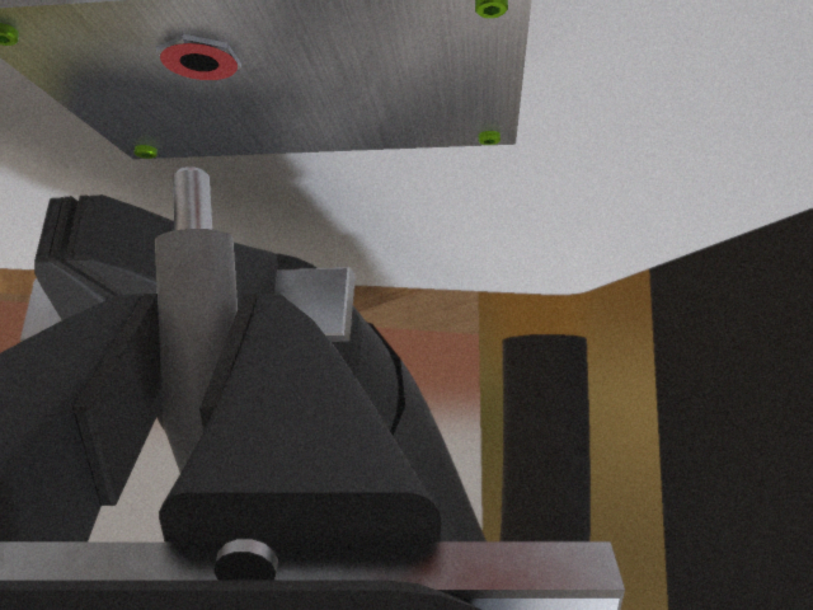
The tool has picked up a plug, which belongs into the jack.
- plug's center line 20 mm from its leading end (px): (197, 298)
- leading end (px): (190, 171)
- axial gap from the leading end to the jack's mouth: 1.8 cm
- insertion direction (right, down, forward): [0.00, -0.99, 0.16]
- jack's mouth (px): (199, 62)
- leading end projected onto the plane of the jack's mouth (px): (196, 63)
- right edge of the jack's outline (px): (219, 65)
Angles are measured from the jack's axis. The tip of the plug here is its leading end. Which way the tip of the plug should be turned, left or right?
It should be turned to the right.
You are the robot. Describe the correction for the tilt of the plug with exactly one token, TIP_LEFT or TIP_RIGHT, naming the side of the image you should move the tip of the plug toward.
TIP_RIGHT
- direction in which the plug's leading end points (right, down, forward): [-0.11, -0.97, 0.20]
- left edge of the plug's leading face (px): (177, 171)
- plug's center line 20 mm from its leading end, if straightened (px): (184, 300)
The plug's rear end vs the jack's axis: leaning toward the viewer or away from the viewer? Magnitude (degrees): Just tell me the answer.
3.6° toward
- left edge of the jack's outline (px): (179, 59)
